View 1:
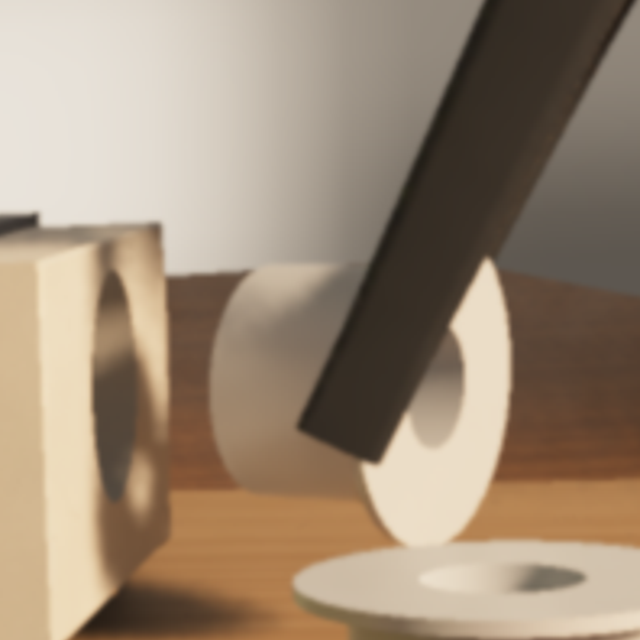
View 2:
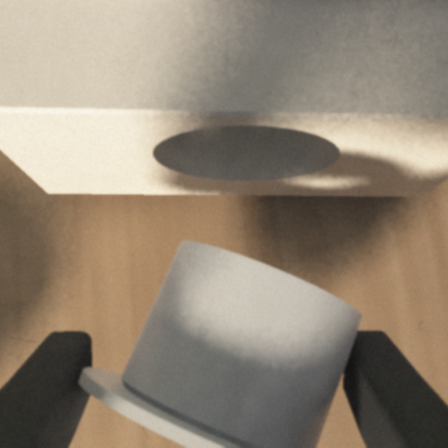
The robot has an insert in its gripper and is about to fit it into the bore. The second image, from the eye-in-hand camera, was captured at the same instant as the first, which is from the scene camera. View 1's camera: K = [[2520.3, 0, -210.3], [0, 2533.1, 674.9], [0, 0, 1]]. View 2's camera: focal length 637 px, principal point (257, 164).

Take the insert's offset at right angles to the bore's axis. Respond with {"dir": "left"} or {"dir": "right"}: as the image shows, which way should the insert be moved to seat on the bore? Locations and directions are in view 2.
{"dir": "left"}

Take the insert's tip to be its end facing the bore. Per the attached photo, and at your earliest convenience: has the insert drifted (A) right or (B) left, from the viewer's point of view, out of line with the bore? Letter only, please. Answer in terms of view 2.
A

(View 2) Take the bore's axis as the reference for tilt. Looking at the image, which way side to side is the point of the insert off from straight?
Right

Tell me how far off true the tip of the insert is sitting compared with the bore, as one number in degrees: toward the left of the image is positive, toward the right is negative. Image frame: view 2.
-22°
